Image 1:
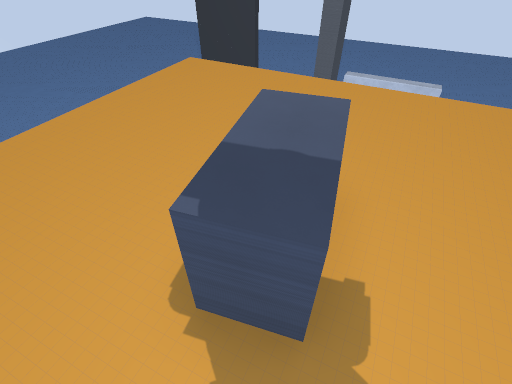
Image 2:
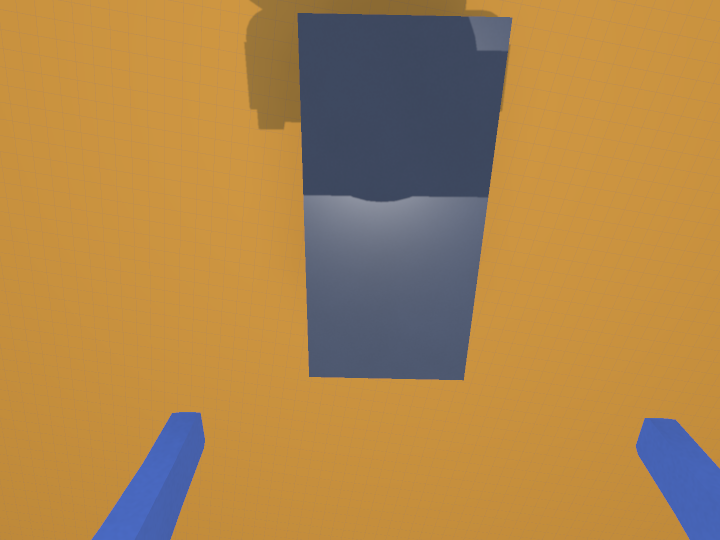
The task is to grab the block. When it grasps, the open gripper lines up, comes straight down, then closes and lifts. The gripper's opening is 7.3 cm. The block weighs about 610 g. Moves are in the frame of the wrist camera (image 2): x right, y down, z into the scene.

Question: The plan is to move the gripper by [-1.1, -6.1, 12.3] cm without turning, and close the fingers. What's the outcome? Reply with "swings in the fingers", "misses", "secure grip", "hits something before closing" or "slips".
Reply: hits something before closing
